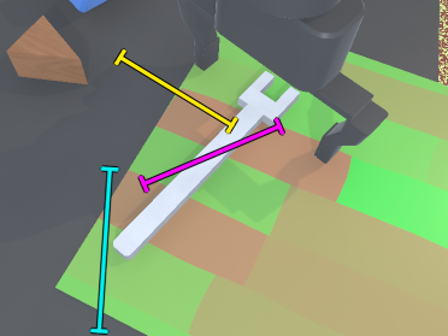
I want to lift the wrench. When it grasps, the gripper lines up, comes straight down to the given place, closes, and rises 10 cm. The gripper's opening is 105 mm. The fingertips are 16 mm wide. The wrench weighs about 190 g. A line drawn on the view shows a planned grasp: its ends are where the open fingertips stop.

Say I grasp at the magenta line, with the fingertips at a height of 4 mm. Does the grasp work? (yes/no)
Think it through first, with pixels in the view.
Open fingertips: (143, 183) and (279, 126)
Way in: a finger hits the wrench at (275, 114).
Answer: no
